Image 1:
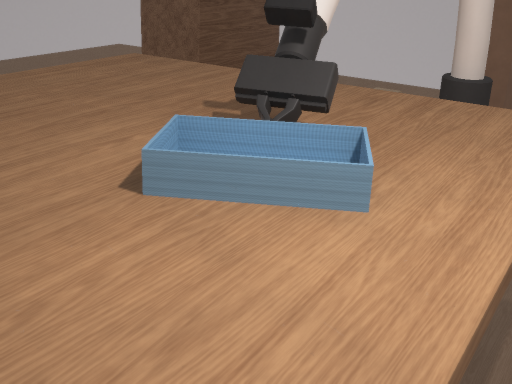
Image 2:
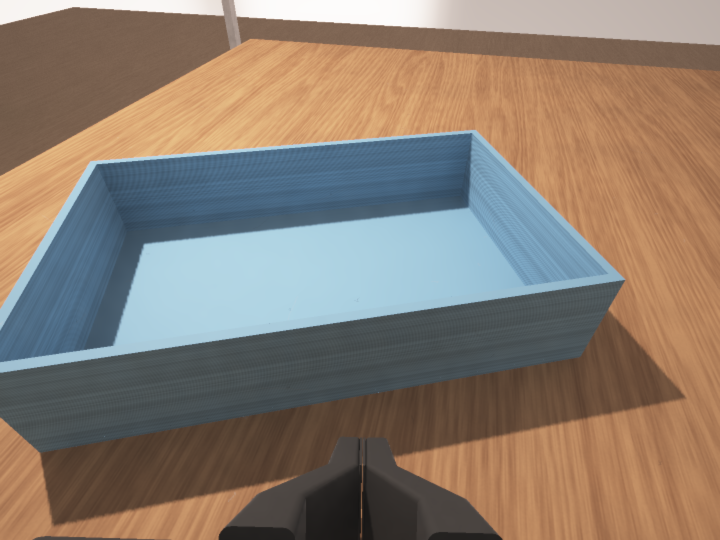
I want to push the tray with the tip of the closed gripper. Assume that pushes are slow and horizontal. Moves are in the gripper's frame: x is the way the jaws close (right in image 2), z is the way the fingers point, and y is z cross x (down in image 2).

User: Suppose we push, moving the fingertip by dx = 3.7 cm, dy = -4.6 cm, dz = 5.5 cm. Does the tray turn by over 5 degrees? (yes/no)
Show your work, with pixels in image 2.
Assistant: The push goes from [362, 474] to [450, 304].
In image 2, it goes mostly up.
The center of mass is at [314, 263]. Projected to the push's height, it's at [313, 257].
The push's line passes right of the center of mass.
Pushing up, right of the center of mass, turns it counterclockwise.
Answer: yes

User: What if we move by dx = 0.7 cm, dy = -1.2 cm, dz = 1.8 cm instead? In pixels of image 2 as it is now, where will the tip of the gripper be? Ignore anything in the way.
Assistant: [383, 413]
